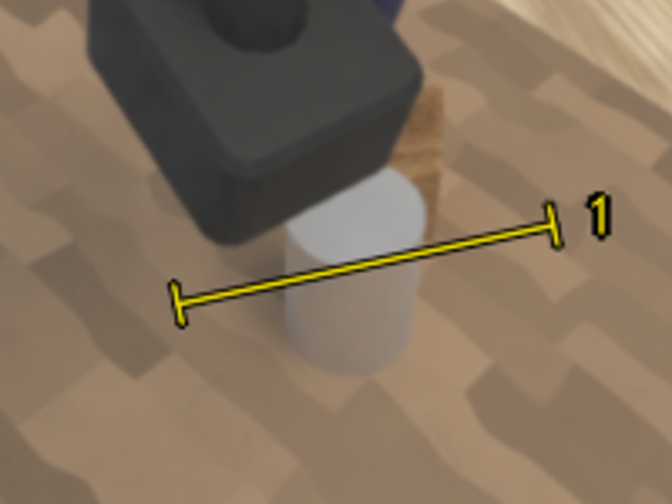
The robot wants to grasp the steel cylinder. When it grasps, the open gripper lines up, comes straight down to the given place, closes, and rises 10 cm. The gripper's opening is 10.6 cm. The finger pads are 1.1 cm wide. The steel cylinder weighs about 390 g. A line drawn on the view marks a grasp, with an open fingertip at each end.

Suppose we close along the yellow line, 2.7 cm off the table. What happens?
It's held firmly, and lifts cleanly.
